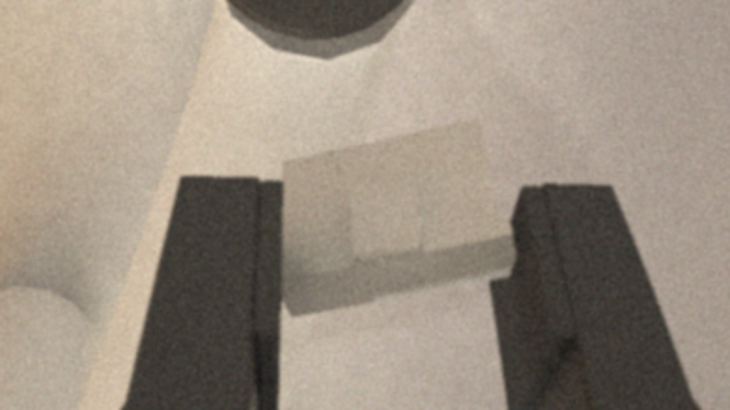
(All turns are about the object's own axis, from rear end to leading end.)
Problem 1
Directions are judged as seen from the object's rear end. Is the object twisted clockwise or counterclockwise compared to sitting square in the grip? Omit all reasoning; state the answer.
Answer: Counterclockwise
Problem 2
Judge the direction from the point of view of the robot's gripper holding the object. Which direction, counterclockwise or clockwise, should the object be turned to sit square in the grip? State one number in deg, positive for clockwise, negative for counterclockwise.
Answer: 18.6
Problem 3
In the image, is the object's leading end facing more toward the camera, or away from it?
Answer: Away
